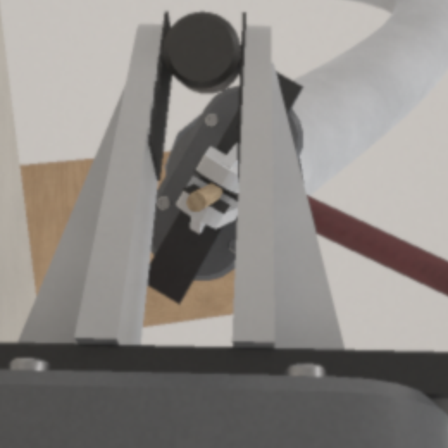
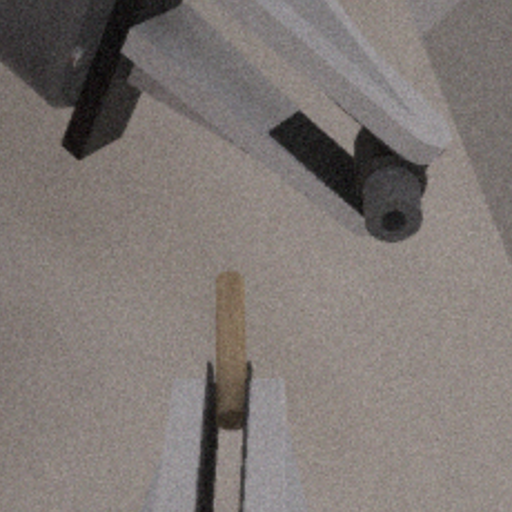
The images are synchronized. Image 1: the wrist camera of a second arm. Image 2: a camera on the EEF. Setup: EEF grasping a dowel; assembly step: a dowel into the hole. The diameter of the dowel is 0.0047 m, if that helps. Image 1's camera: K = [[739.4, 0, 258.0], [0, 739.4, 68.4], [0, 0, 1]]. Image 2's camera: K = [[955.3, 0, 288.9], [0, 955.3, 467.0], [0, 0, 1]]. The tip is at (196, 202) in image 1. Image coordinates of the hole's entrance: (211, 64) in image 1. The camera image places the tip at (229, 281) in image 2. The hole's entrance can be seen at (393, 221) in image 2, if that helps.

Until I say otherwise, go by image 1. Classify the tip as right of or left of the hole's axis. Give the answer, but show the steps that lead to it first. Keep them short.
Tip at (196, 202), hole at (211, 64)
Gap along the axis ≈ 26.0 mm
Pushed straight in, it lands at (183, 211)
Its miss has a component of 26.3 px left
Scale that way ≈ 4.87 px/mm
Offset = 26.3 / 4.87 = 5.4 mm
Answer: left
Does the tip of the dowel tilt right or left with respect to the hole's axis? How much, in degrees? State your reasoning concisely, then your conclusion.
Tip at (196, 202)
20 mm back along its center line: (208, 194)
If it were straight, that would be at (203, 197)
The difference has a component of 5.2 px right
At about 3.77 px/mm, that's 5.2 / 3.77 = 1.4 mm
Its back end leans asin(1.4 / 20) = 4° that way, so its tip points left
Answer: left, 4 degrees
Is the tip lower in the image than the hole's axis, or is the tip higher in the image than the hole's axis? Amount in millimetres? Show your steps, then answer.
Tip at (196, 202), hole at (211, 64)
Gap along the axis ≈ 26.0 mm
Pushed straight in, it lands at (183, 211)
Its miss has a component of 146.2 px down in the image
Scale that way ≈ 4.89 px/mm
Offset = 146.2 / 4.89 = 29.9 mm
Answer: lower, 29.9 mm
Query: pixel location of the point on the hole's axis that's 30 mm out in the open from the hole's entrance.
(220, 78)
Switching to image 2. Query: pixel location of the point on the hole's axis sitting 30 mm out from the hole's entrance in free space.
(402, 342)
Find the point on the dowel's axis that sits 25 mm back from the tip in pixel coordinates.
(231, 396)
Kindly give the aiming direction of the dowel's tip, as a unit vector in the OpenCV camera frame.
[-0.05, -0.79, 0.61]
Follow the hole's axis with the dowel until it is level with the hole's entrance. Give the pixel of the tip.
(237, 178)
